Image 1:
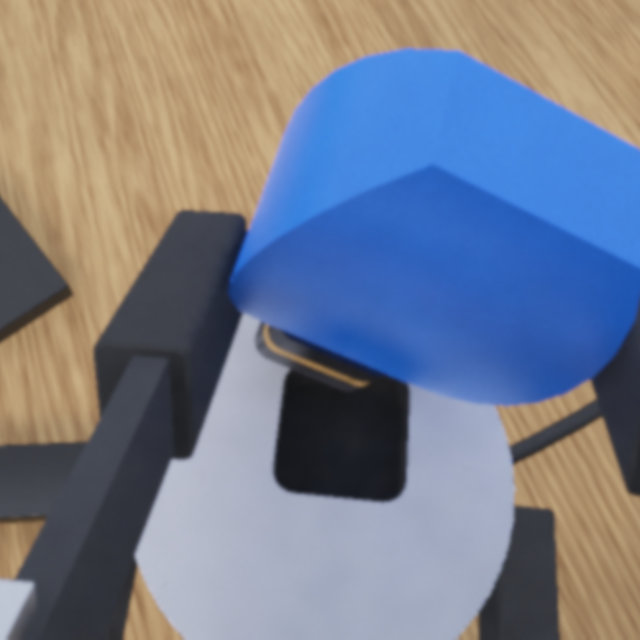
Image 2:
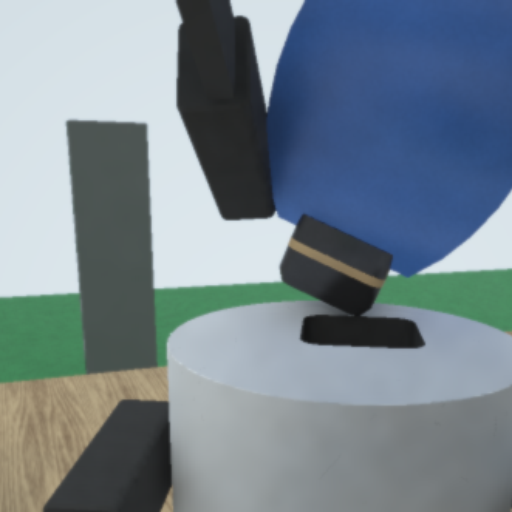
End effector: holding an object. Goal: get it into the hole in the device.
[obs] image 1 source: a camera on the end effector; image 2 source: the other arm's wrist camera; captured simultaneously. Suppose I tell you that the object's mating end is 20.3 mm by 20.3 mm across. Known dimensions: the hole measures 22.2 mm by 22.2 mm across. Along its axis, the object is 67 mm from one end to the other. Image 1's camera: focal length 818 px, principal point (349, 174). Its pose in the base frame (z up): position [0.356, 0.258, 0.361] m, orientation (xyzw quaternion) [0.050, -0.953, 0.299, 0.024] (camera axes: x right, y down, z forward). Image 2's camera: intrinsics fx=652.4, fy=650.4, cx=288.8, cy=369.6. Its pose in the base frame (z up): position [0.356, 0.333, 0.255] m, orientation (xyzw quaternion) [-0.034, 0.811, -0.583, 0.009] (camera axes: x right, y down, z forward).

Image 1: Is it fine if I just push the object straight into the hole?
No. Tilt the object's top 21° left and 4° farther from the camera, pivoting on its tip. Roll it 9° counterclockwise, as seen from its top. Move the object 7.6 mm right and 16.3 mm closer to the camera. Then push it straight in.

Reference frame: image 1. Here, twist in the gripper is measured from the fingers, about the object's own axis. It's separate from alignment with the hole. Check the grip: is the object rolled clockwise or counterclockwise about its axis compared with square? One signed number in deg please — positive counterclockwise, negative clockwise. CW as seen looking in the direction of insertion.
-10
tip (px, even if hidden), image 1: (314, 323)
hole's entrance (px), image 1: (343, 429)
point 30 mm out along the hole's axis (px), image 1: (358, 362)
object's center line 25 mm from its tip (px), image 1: (379, 279)
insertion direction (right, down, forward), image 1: [-0.08, 0.57, 0.82]
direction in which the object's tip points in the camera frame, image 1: [-0.42, 0.42, 0.80]
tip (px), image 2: (326, 289)
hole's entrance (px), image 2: (360, 330)
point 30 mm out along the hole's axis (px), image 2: (370, 162)
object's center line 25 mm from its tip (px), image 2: (377, 176)
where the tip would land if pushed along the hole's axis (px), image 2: (325, 308)
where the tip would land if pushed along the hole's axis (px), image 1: (313, 333)

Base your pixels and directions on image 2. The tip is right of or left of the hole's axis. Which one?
left

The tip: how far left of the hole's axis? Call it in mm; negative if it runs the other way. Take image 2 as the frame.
7.2
